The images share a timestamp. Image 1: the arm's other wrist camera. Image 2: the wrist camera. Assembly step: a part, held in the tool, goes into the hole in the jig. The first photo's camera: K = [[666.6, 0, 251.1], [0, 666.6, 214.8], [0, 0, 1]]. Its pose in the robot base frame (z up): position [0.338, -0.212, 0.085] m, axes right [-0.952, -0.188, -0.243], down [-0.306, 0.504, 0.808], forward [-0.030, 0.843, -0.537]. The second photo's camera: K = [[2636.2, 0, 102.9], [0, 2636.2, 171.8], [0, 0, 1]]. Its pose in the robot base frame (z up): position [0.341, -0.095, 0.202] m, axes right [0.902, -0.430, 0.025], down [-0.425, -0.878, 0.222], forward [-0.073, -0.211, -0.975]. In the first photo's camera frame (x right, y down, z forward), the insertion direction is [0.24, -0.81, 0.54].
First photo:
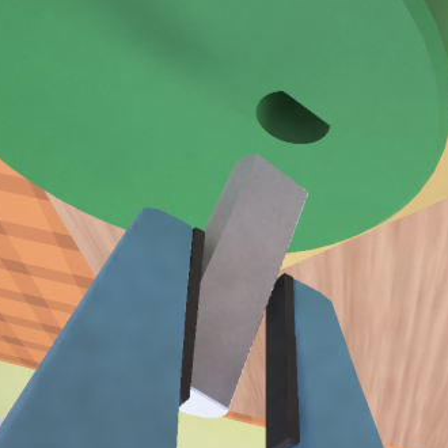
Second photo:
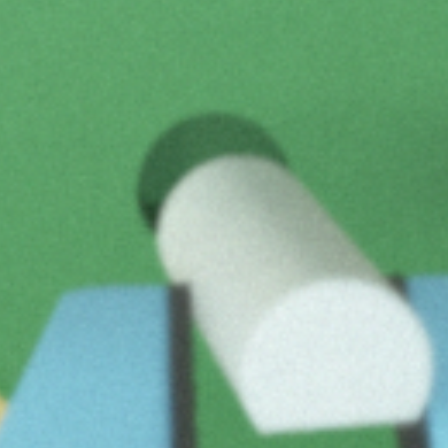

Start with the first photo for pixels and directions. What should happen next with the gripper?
Swing the part's back end 5° right and 3° to the far side, pivoting on its tip. Twist it 2° clockwise, as seen from its back end. Shift the part 1 mm right. Then guide it straight in.
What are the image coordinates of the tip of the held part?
(270, 181)
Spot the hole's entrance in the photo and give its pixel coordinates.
(292, 118)
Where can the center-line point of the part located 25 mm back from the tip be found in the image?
(204, 340)
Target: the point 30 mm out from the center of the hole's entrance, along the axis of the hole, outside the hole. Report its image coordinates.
(240, 299)
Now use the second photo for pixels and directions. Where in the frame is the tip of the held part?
(237, 233)
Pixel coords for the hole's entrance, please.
(214, 189)
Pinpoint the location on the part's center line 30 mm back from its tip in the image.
(332, 365)
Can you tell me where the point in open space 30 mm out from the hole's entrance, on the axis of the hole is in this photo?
(248, 303)
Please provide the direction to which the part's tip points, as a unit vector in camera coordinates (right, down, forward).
[-0.13, -0.22, 0.97]
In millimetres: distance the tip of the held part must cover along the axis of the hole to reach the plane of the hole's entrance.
12 mm
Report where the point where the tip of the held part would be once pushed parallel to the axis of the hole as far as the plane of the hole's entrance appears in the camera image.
(224, 191)
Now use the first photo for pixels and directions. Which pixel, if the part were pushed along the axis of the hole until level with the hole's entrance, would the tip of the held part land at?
(289, 115)
